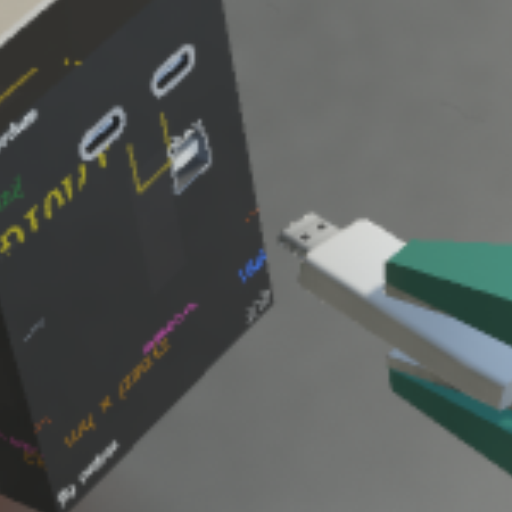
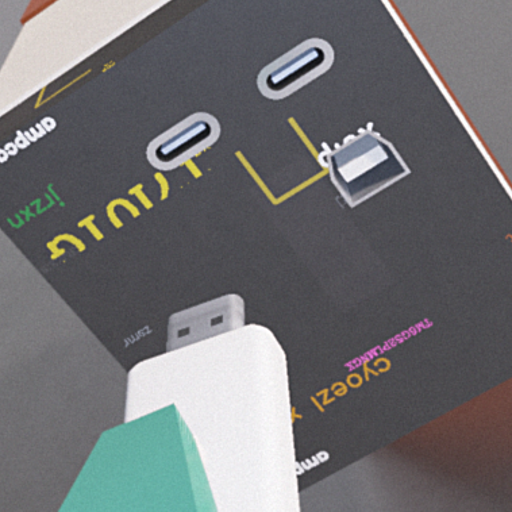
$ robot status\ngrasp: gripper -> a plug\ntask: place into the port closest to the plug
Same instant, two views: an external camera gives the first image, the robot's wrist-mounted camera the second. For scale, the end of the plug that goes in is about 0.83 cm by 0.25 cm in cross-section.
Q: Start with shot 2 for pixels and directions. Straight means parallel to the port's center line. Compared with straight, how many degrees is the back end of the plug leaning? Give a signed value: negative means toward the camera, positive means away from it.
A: +11°
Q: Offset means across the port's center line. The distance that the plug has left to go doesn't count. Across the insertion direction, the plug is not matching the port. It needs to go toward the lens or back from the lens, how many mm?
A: Toward the lens, 3.5 mm.
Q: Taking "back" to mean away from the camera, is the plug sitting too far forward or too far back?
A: too far back
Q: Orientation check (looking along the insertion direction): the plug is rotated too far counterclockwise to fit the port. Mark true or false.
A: False
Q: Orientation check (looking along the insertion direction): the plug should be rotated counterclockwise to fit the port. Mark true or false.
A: True
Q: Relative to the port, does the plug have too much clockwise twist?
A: Yes.
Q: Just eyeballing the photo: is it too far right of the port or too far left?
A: It's too far right.
